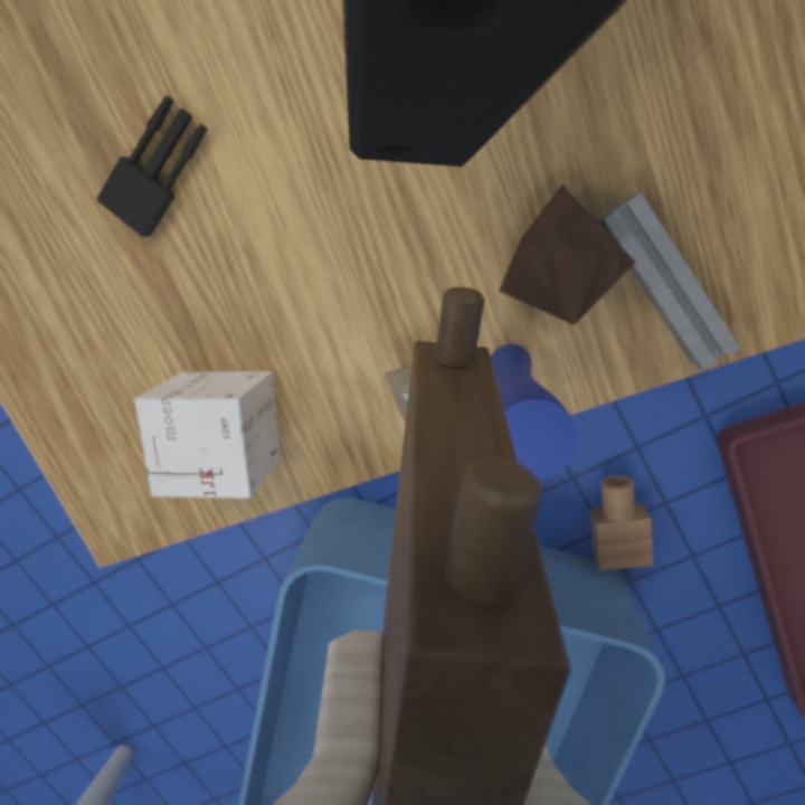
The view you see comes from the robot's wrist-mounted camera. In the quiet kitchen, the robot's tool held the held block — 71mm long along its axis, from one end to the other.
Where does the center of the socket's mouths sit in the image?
(418, 108)

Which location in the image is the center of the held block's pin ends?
(478, 355)

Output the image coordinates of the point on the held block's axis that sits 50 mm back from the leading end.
(425, 668)

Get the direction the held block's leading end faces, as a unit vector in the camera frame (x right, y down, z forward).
[0.09, -0.87, -0.48]

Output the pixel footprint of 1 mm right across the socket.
9.8

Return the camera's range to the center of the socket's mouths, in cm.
6.7 cm

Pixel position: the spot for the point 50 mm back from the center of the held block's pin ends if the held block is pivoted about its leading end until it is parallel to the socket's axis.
(444, 760)

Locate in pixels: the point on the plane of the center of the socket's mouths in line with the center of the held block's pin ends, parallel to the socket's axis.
(499, 102)

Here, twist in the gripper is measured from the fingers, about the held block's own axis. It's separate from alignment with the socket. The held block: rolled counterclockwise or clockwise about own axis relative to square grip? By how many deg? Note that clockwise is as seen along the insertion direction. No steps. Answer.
counterclockwise, 1°

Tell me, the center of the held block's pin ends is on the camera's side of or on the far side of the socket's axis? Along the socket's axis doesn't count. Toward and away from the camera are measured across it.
camera's side

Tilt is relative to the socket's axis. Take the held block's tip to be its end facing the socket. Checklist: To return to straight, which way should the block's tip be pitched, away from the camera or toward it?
The tip should be pitched 16° away from the camera.

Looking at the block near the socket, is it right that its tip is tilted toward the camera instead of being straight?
Yes

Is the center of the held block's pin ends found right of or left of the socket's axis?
right

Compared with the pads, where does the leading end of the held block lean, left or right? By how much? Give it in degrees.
right, 4°

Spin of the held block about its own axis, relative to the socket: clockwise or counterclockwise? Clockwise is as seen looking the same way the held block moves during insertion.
counterclockwise

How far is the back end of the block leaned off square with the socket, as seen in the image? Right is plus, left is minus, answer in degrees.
-3°

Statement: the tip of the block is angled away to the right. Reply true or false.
true
